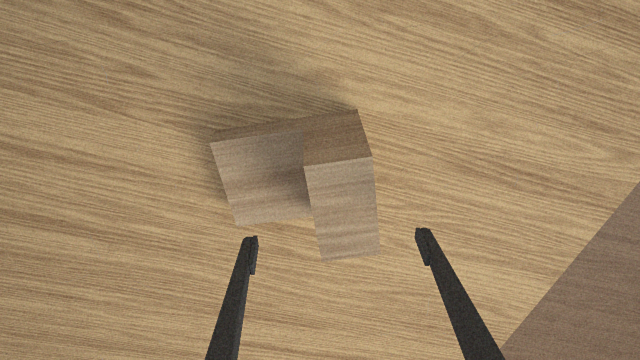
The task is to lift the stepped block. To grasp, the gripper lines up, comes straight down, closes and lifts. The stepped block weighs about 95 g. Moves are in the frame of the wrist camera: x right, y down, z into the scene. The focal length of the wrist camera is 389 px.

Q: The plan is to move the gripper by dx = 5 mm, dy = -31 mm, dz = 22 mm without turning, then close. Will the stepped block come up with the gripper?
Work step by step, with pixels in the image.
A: Open fingertips: (274, 175) and (414, 168)
Their height above the table: 35 mm
Way in: clear.
The fingers overlap it by 23 mm from their tips.
Width at the pads: 31 mm
Once gripped, the pads press on it about 5° from head-on.
Weight: about 95 g
Center of mass: (315, 179), 17 mm horizontally from the middle of where it's gripped
The pads can hold that.
Answer: Yes.

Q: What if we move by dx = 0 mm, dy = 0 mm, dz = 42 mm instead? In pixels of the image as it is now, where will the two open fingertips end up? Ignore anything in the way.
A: (269, 229) and (397, 222)

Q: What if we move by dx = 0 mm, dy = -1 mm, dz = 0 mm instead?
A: (258, 238) and (414, 230)

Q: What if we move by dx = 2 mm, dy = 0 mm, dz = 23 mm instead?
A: (268, 233) and (407, 226)

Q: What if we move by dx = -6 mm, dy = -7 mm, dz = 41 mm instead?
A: (258, 216) and (386, 210)
